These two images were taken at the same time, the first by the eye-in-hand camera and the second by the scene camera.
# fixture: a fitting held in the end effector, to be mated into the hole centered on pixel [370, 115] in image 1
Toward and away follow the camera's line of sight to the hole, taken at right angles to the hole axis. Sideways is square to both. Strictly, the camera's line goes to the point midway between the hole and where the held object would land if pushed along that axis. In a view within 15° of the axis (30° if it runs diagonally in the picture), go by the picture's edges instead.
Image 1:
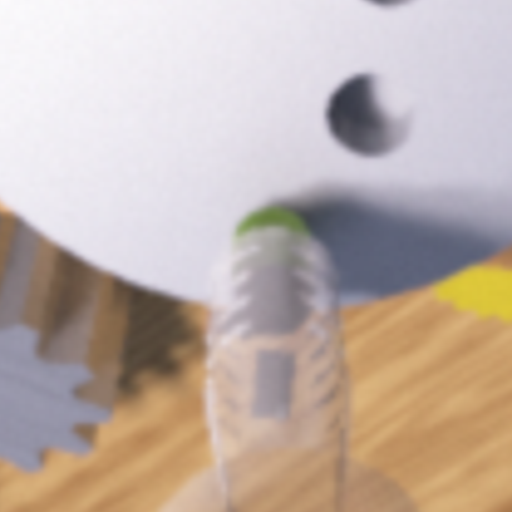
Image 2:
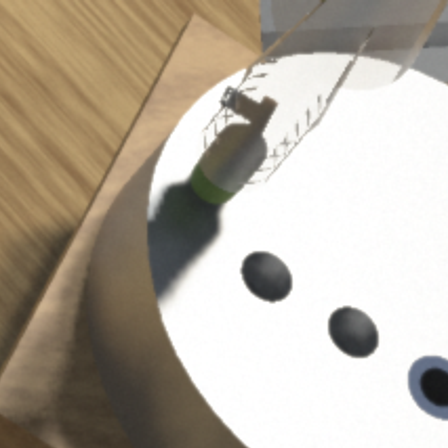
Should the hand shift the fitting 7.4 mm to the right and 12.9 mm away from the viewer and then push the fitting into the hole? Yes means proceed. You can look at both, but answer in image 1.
No. That move goes the wrong way. Tilt the fitting's tail end 6.0° to the left and 3.1° toward the viewer, pivoting on its leading end. Shift the fitting 7.4 mm to the right and 12.9 mm toward the viewer. Then push it straight in.
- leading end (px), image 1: [271, 240]
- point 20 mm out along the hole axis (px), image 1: [363, 201]
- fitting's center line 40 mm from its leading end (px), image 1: [285, 493]
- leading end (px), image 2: [214, 181]
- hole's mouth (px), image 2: [266, 276]
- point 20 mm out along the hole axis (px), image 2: [333, 209]
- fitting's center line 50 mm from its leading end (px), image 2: [349, 15]
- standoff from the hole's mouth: 1.4 mm
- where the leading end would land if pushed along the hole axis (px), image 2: [209, 186]
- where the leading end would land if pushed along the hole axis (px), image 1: [272, 234]
